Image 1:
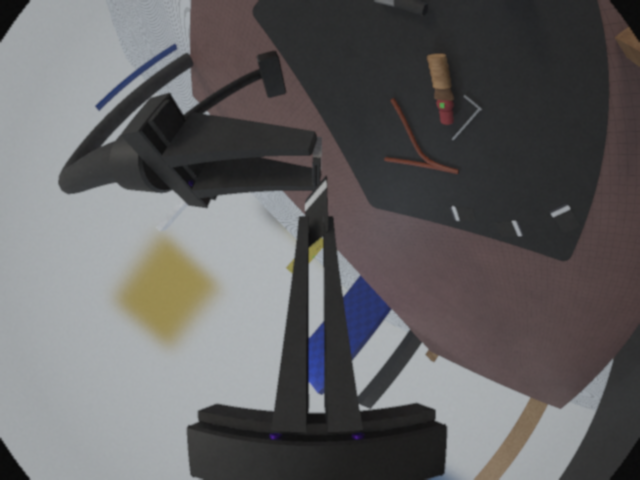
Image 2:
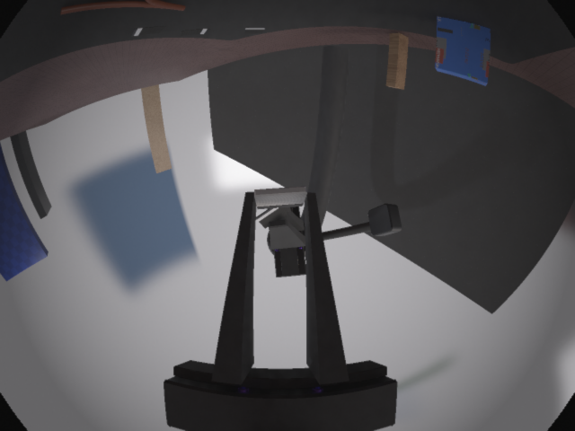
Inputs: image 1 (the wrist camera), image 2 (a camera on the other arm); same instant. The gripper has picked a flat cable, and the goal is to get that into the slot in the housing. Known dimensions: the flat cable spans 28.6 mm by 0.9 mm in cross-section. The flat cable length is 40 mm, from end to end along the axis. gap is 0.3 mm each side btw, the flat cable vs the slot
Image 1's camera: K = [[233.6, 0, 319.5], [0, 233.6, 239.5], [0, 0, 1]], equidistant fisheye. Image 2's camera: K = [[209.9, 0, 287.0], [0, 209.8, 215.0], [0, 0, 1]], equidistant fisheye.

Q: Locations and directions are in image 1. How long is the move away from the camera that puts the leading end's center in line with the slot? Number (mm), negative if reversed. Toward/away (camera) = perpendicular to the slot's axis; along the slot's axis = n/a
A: -6.3
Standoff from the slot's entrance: 2.9 mm
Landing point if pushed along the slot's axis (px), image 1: [315, 184]
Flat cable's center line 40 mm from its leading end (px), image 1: [315, 241]
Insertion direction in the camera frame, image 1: [0.05, -0.93, 0.35]
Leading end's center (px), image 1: [315, 188]
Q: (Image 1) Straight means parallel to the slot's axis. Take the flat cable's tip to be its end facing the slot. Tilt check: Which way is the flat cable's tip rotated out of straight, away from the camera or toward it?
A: The tip is rotated 8° away from the camera.
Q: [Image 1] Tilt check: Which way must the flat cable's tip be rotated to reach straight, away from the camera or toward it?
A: The tip must be rotated 8° toward the camera.
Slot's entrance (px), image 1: [316, 179]
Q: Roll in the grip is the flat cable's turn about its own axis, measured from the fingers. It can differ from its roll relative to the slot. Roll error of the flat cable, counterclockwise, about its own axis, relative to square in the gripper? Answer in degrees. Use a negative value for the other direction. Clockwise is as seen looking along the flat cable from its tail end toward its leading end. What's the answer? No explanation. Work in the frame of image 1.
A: -29
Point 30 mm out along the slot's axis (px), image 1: [313, 221]
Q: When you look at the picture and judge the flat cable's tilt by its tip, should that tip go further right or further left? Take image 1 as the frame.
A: The tip should go further right.
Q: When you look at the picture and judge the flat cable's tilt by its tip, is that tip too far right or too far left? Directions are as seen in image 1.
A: The tip is too far left.
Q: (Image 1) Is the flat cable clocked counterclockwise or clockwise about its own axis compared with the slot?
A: Clockwise
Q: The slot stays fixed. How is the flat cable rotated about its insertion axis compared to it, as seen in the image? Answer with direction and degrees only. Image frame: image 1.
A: clockwise 29 degrees
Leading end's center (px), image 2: [271, 207]
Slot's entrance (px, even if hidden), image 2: [279, 204]
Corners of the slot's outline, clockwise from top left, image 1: [315, 165], [317, 165], [317, 191], [315, 191]
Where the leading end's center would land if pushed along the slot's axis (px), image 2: [271, 205]
